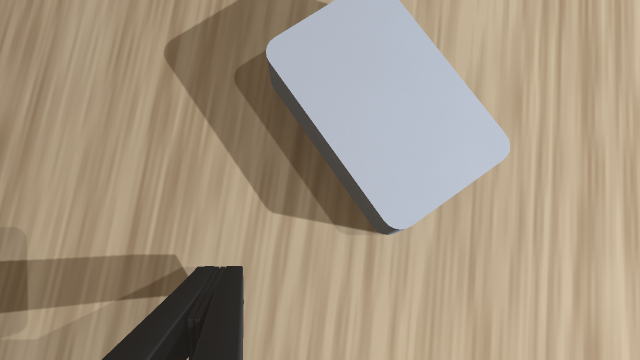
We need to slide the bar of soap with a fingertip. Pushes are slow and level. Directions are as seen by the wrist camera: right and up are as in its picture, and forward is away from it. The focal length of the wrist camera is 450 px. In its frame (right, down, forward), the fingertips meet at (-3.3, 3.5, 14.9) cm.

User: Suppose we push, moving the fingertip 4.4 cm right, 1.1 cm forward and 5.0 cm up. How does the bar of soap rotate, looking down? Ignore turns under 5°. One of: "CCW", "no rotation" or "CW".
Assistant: no rotation

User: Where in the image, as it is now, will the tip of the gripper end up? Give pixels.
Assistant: (351, 136)
